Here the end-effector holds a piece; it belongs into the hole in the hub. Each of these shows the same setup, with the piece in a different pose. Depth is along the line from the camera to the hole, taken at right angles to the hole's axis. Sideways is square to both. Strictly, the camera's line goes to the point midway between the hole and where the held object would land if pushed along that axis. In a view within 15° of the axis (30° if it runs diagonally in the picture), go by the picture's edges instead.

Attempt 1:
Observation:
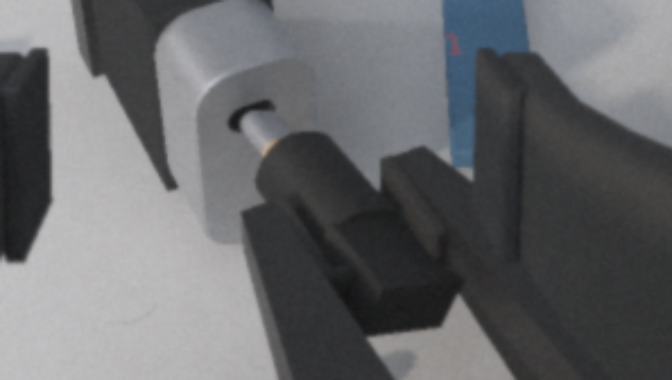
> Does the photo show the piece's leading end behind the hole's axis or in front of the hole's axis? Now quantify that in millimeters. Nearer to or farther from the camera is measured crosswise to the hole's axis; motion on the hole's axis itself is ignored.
1 mm in front
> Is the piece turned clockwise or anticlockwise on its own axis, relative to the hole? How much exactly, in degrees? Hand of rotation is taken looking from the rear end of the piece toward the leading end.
26.4° clockwise
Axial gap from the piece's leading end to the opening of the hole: 3 mm

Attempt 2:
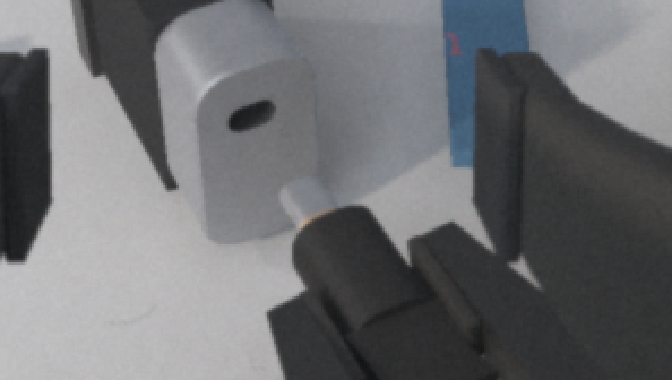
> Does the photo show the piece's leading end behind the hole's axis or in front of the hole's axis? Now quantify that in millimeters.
0 mm
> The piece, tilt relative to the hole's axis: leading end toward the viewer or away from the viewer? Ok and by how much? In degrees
0.0°
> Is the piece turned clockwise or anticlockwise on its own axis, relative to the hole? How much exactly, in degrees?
0.0°
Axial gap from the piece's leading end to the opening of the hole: 18 mm

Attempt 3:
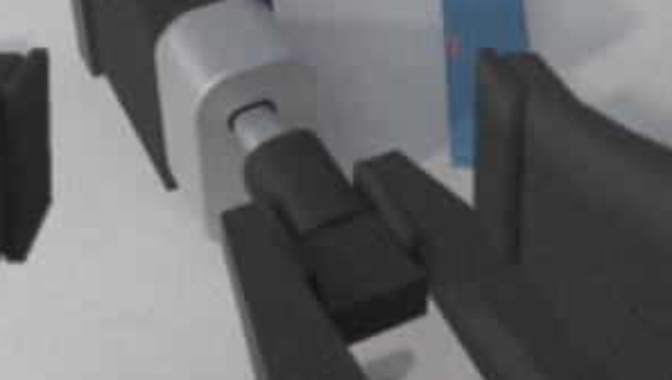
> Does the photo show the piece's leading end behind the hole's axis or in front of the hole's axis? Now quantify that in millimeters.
0 mm
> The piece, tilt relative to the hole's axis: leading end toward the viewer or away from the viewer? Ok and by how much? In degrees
0.0°
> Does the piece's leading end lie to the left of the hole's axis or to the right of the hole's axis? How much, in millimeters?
0 mm
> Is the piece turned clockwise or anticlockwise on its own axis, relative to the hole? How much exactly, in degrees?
0.0°
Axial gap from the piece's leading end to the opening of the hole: 0 mm
